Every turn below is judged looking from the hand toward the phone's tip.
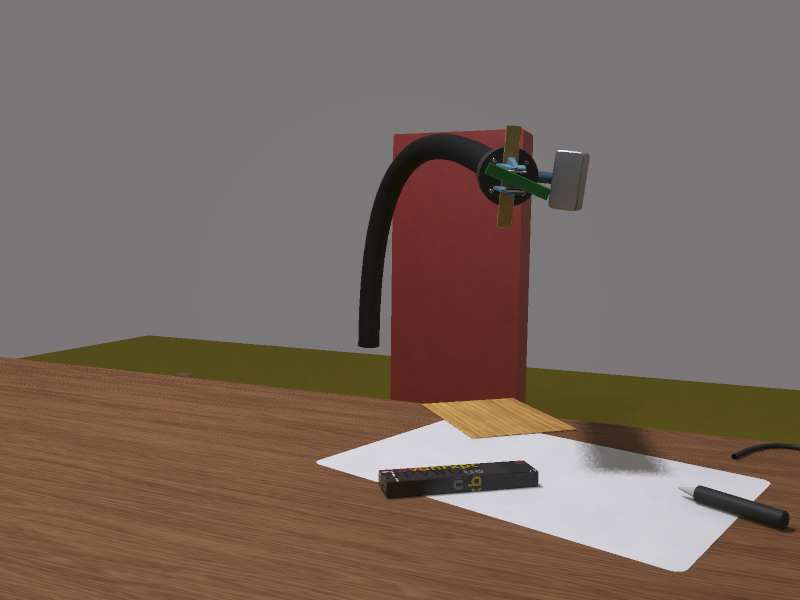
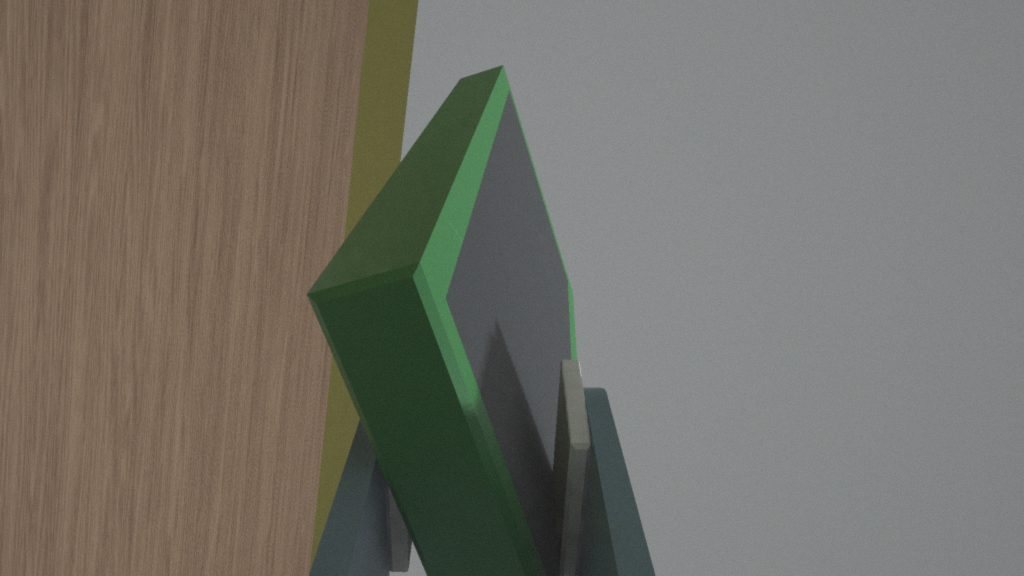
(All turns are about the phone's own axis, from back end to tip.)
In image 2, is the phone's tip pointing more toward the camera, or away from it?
Away
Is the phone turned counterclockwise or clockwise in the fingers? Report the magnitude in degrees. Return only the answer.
19 degrees counterclockwise
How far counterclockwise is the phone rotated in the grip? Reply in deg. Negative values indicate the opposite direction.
19
